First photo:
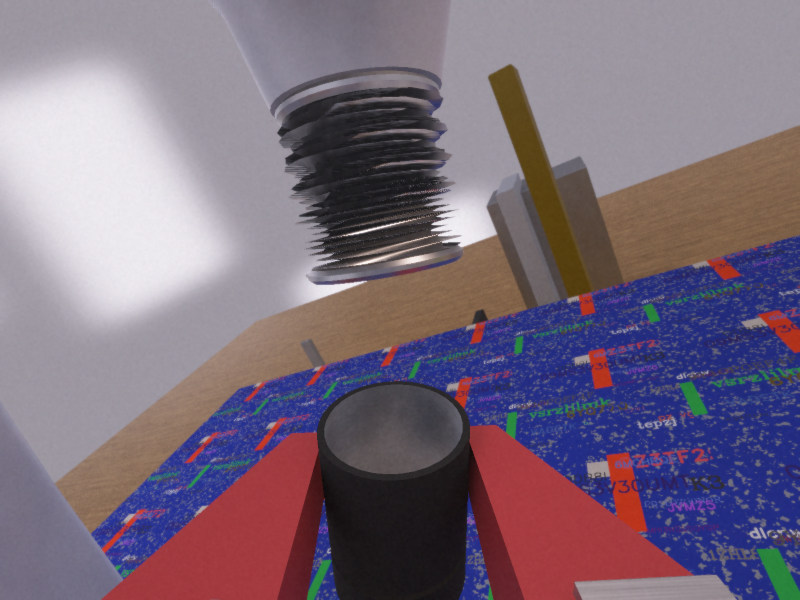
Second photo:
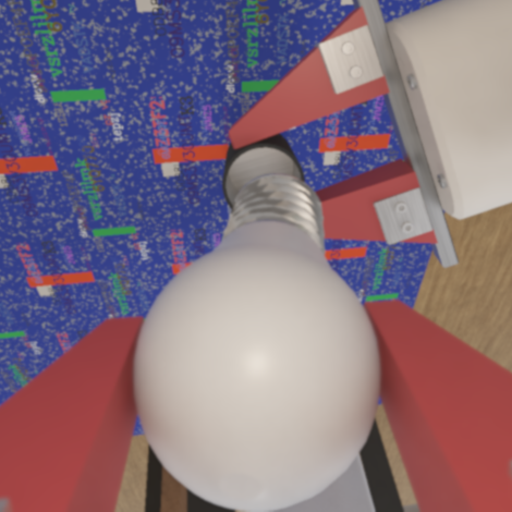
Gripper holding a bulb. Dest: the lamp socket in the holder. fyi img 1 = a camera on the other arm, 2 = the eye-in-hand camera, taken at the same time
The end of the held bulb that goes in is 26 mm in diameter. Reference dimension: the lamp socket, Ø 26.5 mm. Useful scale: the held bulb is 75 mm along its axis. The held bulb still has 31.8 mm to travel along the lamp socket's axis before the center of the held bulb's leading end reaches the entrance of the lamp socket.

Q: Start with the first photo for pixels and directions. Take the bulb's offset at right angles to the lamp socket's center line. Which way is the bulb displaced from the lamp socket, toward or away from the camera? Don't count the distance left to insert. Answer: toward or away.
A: toward

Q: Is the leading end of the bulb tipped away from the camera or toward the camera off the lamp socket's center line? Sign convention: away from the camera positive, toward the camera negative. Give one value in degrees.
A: -12

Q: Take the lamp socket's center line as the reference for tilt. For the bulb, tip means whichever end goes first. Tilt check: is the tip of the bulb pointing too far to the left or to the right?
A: right

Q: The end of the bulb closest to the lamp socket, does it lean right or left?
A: It leans right.
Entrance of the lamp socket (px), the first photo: [393, 422]
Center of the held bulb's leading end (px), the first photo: [386, 269]
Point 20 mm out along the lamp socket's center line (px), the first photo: [389, 328]
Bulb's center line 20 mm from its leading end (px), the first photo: [364, 142]
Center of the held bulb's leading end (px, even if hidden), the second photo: [277, 211]
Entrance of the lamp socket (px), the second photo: [263, 184]
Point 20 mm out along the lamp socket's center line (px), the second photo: [267, 202]
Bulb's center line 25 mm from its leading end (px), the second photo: [270, 265]
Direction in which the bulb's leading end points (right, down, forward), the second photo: [0.10, -0.44, 0.89]
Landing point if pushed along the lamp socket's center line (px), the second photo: [270, 181]
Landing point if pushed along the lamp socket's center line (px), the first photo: [393, 431]

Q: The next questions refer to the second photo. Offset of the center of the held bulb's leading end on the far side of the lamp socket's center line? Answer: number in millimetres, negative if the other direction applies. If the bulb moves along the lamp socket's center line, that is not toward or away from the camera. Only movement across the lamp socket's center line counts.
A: -0.5
